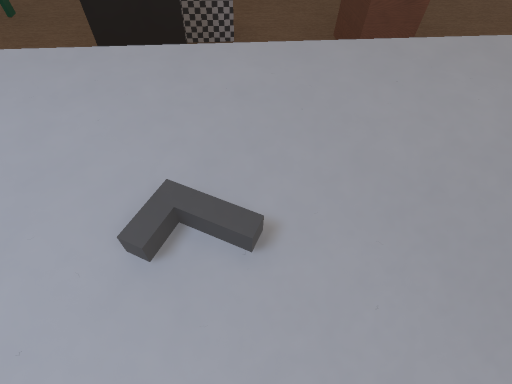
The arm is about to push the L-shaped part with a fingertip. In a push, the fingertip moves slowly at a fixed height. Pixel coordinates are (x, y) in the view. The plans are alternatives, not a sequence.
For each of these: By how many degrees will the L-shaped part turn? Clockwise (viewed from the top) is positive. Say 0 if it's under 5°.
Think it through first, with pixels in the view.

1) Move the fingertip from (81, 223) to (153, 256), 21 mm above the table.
Center of mass: (190, 218)
Looking along the push, its line passes 49 mm right of the center of mass.
Pushing on the right turns it counterclockwise.
Answer: -29

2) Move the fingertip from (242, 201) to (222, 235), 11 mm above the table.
Center of mass: (190, 218)
Looking along the push, its line passes 36 mm left of the center of mass.
Pushing on the left turns it clockwise.
Answer: 26

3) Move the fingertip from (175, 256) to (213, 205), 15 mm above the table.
Center of mass: (190, 218)
Looking along the push, its line passes 12 mm right of the center of mass.
Pushing on the right turns it counterclockwise.
Answer: -30

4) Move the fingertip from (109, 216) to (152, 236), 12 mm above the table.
Center of mass: (190, 218)
Looking along the push, its line passes 31 mm right of the center of mass.
Pushing on the right turns it counterclockwise.
Answer: -21
